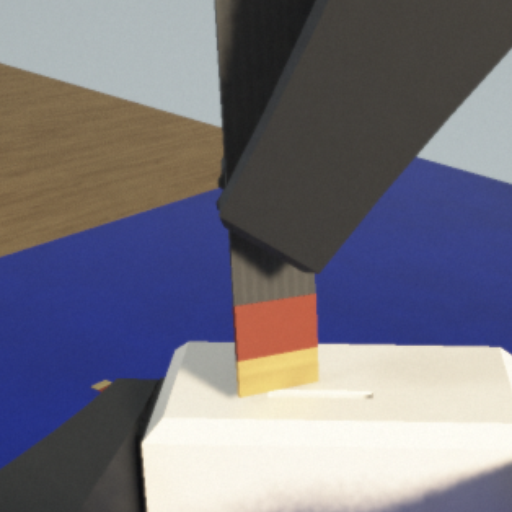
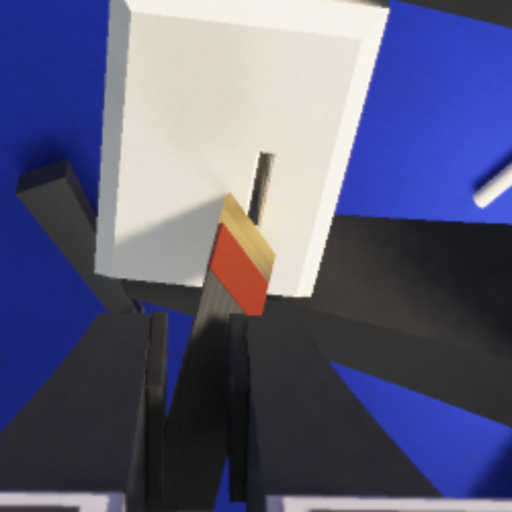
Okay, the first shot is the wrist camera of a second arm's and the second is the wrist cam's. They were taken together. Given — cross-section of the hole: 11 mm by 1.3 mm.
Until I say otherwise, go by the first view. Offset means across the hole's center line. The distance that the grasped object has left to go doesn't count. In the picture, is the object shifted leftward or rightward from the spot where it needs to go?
It's shifted leftward.

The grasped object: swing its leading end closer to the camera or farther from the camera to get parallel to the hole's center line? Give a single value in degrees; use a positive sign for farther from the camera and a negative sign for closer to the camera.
9

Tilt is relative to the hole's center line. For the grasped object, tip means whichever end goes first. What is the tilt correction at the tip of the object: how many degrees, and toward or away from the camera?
9° away from the camera

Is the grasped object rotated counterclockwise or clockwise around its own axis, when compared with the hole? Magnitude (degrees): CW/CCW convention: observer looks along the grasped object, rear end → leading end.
36 deg counterclockwise

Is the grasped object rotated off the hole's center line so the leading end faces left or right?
right

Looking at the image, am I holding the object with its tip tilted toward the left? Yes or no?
No

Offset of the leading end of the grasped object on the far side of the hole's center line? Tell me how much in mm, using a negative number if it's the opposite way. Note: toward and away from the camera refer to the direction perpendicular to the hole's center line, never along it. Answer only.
0.3

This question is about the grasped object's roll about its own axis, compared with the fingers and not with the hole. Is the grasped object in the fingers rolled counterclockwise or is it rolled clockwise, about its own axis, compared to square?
counterclockwise
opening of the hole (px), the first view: (321, 394)
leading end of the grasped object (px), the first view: (279, 389)
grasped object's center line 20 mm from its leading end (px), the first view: (270, 204)
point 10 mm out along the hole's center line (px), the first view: (321, 309)
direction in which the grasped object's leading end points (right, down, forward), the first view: [0.02, 0.94, 0.34]
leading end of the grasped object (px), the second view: (251, 225)
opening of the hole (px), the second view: (258, 192)
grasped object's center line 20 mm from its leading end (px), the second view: (212, 379)
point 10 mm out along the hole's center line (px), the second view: (255, 267)
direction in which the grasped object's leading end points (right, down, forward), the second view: [0.20, -0.84, 0.50]
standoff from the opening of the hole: 0.5 mm
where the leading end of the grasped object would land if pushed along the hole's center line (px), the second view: (252, 221)
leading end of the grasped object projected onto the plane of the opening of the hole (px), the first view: (279, 393)

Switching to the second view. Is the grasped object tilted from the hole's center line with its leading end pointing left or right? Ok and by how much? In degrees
9 deg right

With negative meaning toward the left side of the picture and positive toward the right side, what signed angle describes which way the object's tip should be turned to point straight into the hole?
-9°
